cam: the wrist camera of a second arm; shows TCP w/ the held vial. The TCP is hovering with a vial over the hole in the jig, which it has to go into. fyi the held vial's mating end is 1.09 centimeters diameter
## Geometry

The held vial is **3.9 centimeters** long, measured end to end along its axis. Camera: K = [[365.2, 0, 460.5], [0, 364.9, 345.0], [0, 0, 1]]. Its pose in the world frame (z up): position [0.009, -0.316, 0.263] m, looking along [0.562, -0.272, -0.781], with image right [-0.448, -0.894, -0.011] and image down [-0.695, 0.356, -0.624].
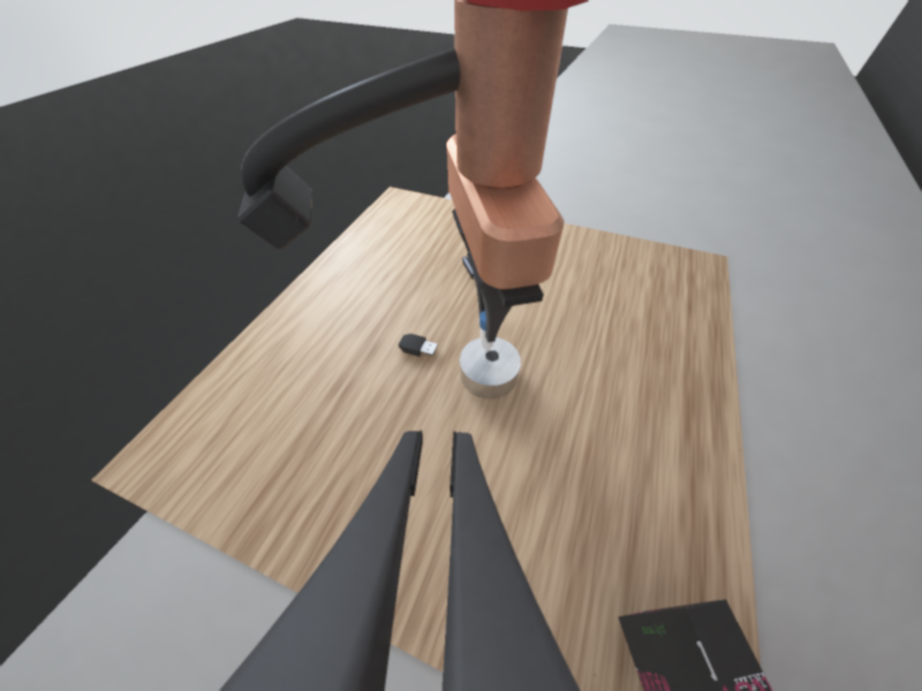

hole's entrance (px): [492, 355]
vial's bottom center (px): [486, 350]
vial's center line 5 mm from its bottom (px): [487, 346]
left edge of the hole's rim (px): [485, 355]
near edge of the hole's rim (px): [492, 361]
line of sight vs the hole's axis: 37°
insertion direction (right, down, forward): [0.01, 0.62, 0.78]
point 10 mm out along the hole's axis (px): [493, 348]
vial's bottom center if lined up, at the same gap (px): [492, 350]
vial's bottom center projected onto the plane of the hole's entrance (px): [486, 355]
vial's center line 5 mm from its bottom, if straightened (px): [487, 346]

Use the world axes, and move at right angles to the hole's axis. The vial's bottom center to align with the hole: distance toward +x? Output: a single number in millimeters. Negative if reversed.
-2.4

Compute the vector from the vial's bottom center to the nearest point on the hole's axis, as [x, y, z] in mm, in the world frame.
[-2.4, -4.3, 0.0]

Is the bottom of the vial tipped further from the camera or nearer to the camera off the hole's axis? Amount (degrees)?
Hard to tell from this view: somewhere between 20° nearer and 9° further. A closer look or another angle would help.

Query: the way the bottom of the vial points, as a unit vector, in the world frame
[-0.04, 0.01, -1.00]

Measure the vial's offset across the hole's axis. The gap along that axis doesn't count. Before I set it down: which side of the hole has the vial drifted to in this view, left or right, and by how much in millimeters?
Left, 4.9 millimeters

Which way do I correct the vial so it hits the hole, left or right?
right

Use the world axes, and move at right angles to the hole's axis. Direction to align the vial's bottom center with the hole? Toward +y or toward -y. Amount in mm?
4.3 mm -y
